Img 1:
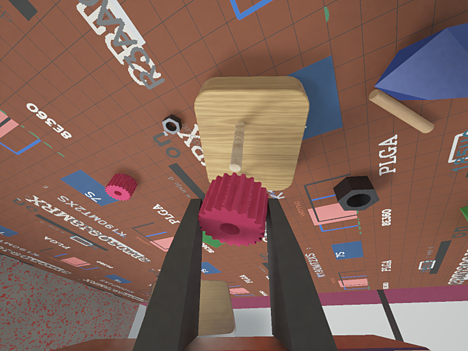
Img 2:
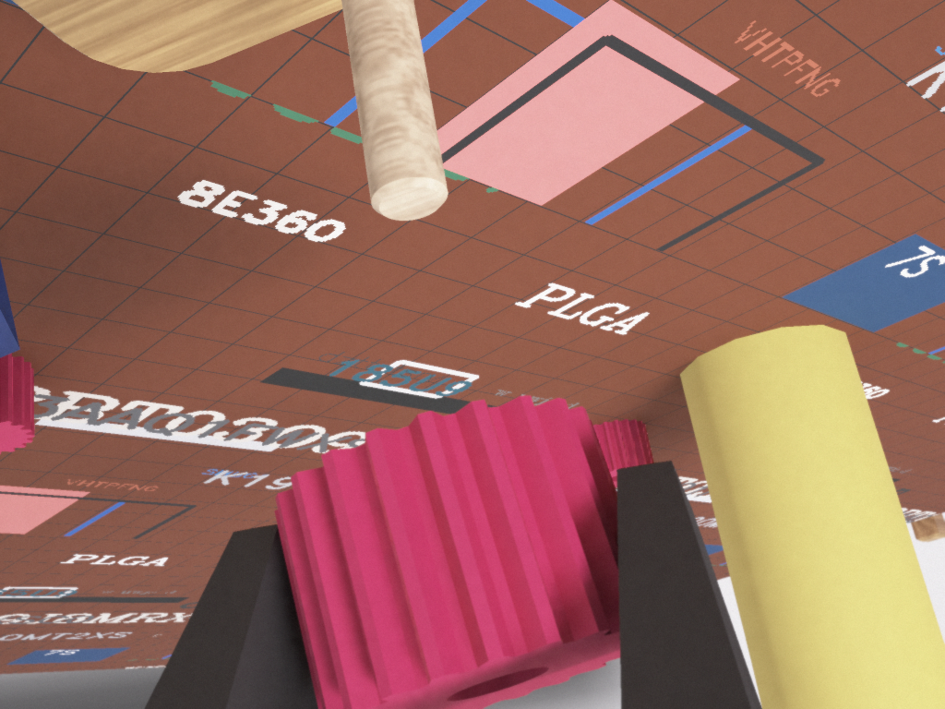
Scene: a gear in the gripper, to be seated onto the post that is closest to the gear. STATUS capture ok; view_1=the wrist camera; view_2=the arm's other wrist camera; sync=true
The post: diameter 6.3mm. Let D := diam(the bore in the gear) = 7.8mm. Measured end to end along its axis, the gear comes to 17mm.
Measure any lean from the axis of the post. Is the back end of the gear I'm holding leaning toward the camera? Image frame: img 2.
Yes.
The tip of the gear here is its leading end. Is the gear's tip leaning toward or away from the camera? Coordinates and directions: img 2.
It's leaning away from the camera.
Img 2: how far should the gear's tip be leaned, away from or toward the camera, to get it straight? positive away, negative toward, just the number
-2°
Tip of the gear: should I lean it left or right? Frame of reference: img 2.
Right.
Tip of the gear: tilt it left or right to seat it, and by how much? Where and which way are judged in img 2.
Right by 7°
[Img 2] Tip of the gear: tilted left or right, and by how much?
Left by 7°
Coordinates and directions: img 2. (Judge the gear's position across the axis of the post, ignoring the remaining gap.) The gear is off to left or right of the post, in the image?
Left
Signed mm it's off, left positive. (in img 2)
1.4 mm
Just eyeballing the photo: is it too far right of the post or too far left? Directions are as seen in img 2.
It's too far left.
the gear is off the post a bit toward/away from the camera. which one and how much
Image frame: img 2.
away, 5.4 mm
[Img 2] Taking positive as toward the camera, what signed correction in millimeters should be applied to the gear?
+5.4 mm
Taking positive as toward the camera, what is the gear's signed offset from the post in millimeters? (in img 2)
-5.4 mm
